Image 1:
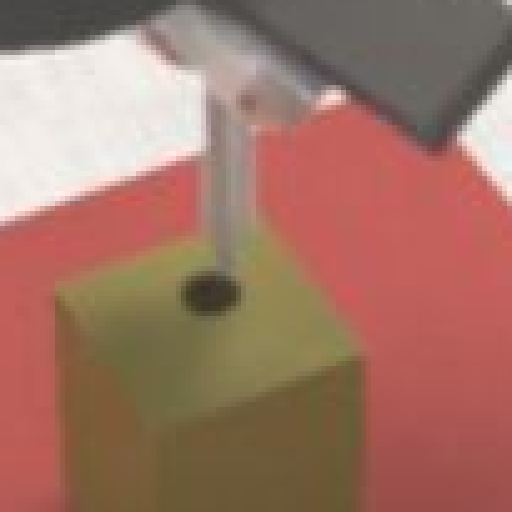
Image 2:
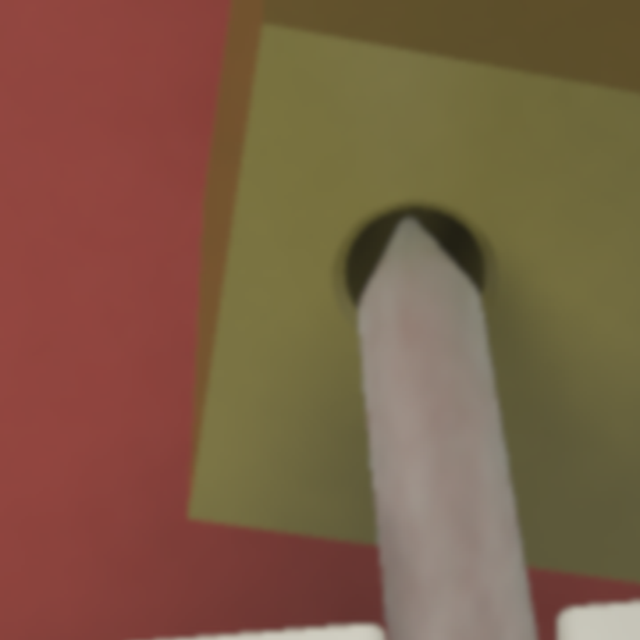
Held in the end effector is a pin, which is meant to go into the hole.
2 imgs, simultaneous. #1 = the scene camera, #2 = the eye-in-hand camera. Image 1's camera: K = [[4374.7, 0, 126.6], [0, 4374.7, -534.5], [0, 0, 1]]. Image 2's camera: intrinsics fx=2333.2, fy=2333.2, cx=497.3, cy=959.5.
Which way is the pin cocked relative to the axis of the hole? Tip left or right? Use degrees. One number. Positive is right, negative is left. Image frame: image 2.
-1
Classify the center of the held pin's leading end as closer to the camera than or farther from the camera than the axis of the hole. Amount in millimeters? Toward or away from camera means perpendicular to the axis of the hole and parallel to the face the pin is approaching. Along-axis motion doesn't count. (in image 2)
closer, 3.0 mm
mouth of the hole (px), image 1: [210, 291]
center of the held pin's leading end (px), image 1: [227, 277]
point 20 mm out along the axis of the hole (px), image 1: [208, 168]
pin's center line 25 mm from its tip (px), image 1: [228, 125]
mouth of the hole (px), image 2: [415, 279]
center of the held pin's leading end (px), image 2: [408, 226]
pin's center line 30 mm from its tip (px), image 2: [454, 578]
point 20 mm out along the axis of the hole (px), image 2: [433, 500]
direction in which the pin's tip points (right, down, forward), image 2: [-0.09, -0.71, 0.70]
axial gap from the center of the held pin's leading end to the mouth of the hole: 0.2 mm
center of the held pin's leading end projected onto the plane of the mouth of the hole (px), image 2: [408, 225]
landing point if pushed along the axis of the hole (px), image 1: [227, 278]
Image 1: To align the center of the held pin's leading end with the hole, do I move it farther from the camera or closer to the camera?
closer
